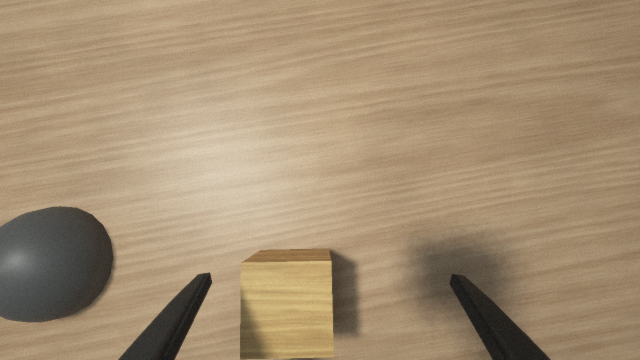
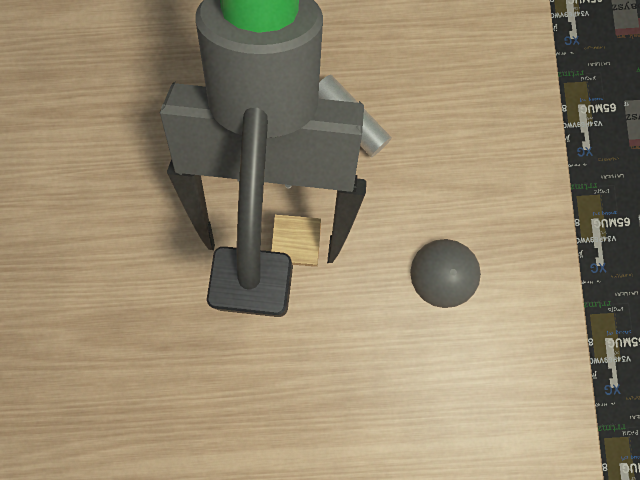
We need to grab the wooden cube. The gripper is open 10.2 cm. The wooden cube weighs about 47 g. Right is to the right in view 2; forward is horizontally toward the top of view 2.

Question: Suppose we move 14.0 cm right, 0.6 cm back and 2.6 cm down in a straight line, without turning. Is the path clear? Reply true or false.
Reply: false
